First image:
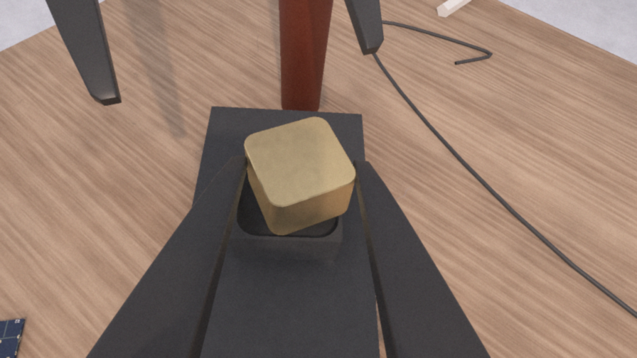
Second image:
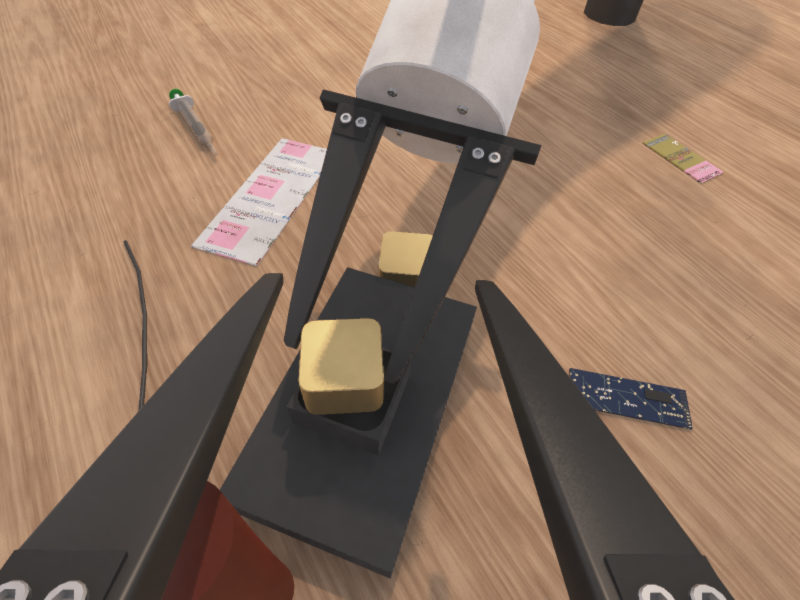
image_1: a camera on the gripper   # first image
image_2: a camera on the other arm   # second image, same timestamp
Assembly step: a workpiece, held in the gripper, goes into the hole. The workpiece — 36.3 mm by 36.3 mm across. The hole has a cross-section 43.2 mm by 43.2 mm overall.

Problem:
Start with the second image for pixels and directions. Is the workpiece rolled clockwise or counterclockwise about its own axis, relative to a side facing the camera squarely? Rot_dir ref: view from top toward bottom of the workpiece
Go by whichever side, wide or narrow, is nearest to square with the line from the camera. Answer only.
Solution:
Clockwise

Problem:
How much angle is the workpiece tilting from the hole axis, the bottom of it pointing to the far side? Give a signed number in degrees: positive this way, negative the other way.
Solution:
0
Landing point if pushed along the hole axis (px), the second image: x=344, y=379
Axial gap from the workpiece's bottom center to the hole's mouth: 1.1 mm
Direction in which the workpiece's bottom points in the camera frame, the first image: [-0.07, 0.55, 0.83]
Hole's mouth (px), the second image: x=351, y=380
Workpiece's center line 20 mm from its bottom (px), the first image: x=299, y=164
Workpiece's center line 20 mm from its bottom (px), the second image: x=342, y=357
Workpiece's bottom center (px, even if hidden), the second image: x=344, y=378
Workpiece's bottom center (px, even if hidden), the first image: x=297, y=190

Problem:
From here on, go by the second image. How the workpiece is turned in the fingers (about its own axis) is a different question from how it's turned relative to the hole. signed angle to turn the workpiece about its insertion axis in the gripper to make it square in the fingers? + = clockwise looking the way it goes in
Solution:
+24°

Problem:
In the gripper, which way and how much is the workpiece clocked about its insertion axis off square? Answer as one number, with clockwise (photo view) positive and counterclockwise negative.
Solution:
-24°
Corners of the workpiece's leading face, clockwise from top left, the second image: x=309, y=348, x=379, y=345, x=382, y=410, x=305, y=414

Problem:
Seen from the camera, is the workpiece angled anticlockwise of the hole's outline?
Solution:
Yes
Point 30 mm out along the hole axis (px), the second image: x=348, y=349
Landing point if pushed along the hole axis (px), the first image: x=297, y=191
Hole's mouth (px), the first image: x=289, y=192
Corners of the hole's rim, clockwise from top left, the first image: x=244, y=150, x=337, y=155, x=339, y=238, x=234, y=235
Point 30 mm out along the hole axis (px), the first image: x=290, y=150

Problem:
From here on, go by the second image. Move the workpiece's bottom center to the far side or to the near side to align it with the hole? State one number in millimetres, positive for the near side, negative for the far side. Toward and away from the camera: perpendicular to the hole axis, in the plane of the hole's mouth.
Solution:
1.4

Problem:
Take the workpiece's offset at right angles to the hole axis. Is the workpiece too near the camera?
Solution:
No

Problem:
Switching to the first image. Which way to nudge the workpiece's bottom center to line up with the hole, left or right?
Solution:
Left
